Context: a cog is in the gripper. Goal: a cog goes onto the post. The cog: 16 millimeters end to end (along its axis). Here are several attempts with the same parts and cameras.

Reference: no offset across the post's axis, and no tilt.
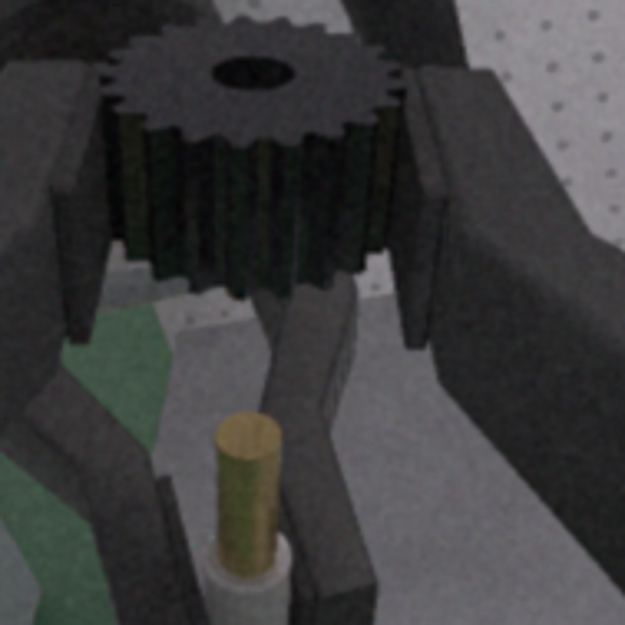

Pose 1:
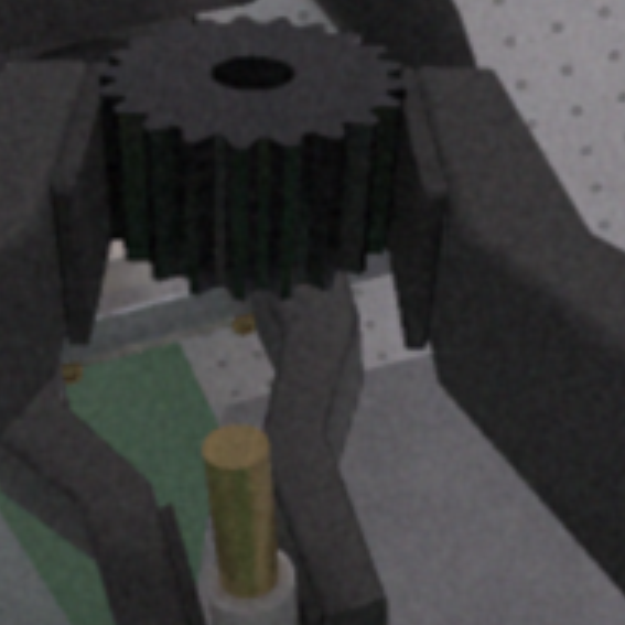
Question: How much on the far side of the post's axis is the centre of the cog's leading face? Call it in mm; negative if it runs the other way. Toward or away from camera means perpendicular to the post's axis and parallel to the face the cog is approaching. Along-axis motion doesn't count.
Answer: -1
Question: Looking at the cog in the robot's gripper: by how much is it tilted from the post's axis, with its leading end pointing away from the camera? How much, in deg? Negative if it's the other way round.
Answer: 5

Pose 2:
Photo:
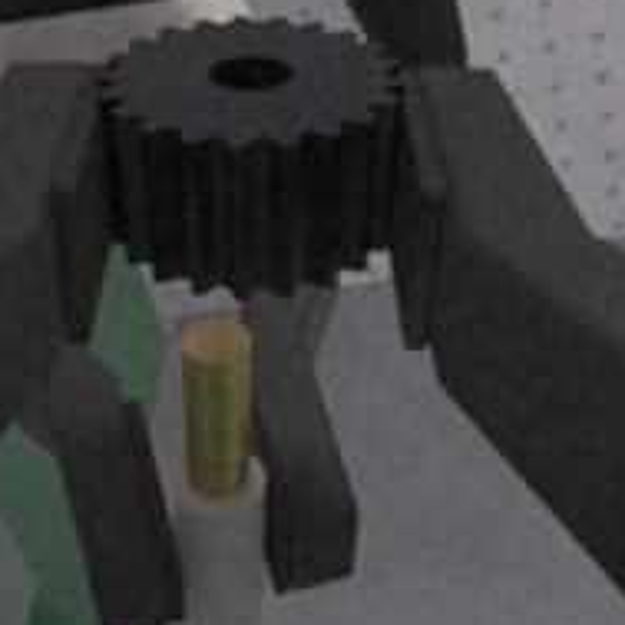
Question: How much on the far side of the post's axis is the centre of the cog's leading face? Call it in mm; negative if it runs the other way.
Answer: 0
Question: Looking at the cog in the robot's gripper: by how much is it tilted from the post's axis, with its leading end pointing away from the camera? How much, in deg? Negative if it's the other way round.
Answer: 0

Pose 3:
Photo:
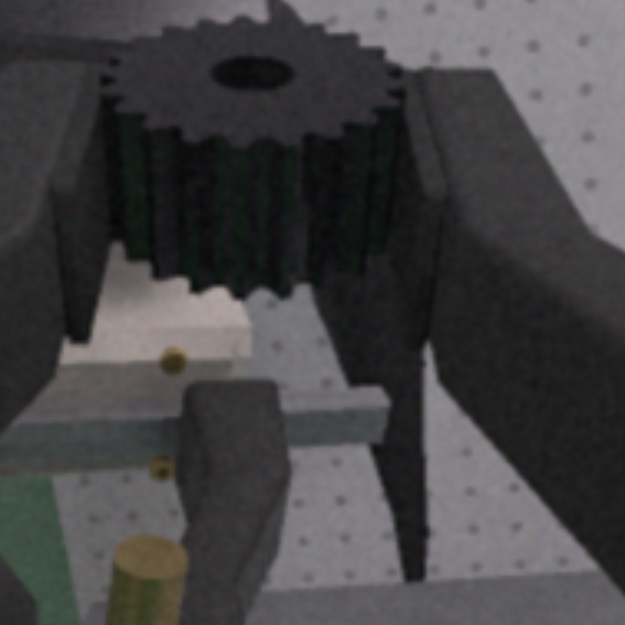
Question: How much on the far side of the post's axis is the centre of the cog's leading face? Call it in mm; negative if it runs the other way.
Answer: 7
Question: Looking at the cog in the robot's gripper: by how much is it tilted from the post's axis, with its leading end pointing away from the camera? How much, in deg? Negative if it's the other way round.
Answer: 17

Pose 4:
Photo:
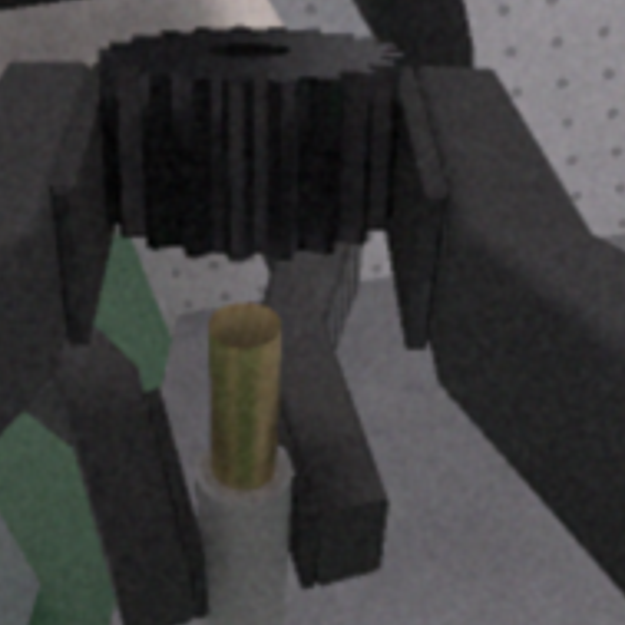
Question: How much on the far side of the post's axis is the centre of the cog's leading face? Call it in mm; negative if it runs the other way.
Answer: 1
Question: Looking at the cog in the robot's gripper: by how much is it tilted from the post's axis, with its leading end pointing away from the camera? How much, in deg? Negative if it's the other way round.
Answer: -13

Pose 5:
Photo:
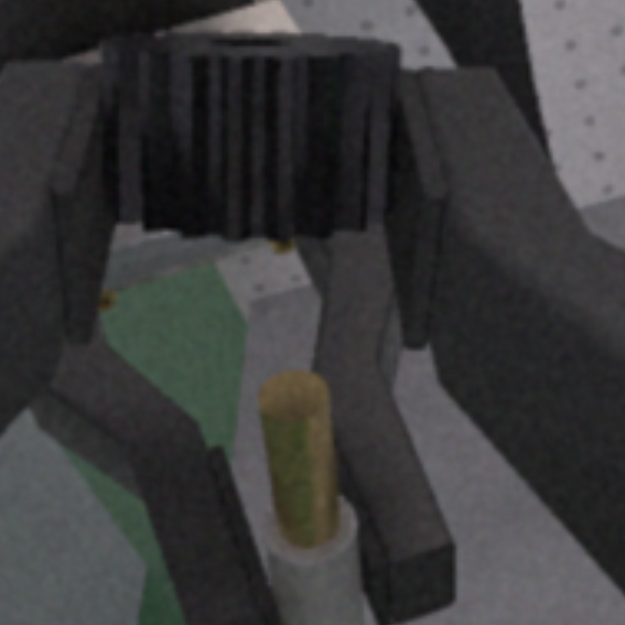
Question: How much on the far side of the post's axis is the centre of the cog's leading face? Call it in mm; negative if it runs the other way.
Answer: 4
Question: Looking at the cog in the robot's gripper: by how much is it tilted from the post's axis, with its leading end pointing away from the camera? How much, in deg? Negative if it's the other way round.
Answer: -20
